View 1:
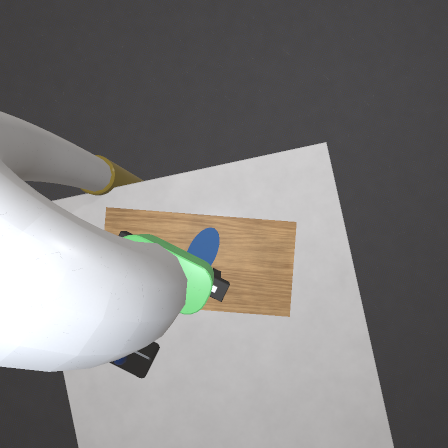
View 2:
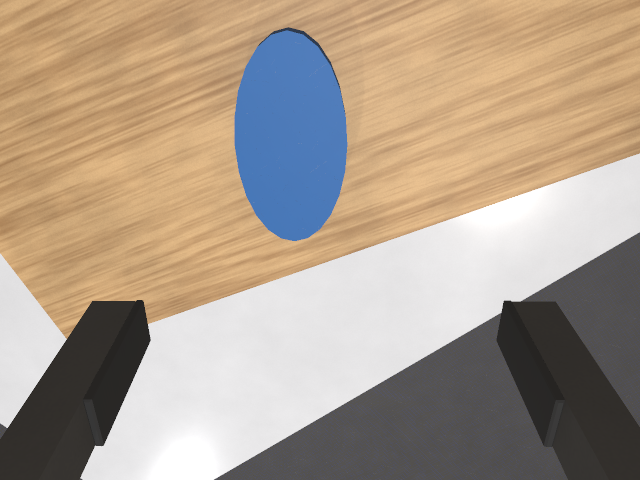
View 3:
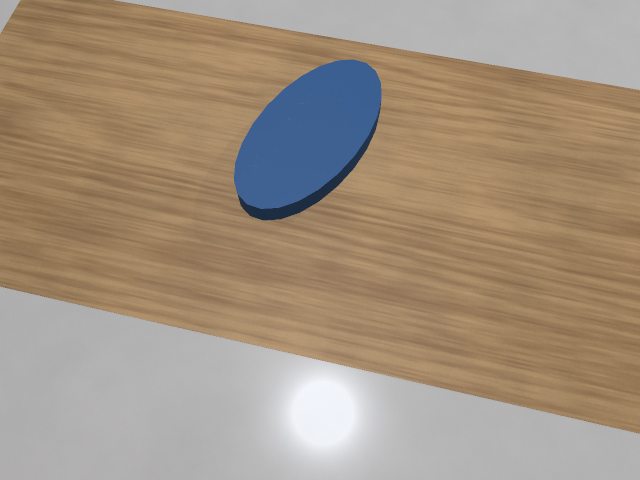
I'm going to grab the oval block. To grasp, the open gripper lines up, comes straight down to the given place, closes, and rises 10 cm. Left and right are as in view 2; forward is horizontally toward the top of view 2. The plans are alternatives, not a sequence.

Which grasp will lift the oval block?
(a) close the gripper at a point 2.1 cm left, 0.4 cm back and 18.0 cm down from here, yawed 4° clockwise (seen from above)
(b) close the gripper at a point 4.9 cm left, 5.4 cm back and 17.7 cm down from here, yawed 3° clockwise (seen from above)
(a)

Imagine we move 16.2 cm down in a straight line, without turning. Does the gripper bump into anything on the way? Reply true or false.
false

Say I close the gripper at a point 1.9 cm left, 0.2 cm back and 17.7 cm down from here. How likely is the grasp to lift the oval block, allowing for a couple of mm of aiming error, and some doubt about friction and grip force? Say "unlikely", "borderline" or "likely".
likely

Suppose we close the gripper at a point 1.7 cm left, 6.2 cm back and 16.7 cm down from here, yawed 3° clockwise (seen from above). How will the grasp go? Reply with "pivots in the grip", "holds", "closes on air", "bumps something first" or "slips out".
closes on air

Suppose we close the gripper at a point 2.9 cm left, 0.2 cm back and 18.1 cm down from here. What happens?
It's held firmly, and lifts cleanly.

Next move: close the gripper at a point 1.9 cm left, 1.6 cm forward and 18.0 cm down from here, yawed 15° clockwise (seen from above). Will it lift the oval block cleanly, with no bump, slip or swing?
Yes

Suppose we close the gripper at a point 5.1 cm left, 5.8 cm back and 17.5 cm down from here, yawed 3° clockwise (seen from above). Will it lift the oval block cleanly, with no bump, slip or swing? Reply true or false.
false

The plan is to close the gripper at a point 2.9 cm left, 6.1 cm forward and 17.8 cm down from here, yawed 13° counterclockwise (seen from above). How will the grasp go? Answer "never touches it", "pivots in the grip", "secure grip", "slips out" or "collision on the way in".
slips out

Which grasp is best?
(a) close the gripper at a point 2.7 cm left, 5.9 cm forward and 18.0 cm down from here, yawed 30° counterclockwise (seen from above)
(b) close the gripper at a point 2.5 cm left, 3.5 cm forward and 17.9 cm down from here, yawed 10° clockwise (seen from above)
(b)

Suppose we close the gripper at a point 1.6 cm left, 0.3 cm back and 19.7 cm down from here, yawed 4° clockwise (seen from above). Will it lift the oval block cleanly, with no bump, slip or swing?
No.
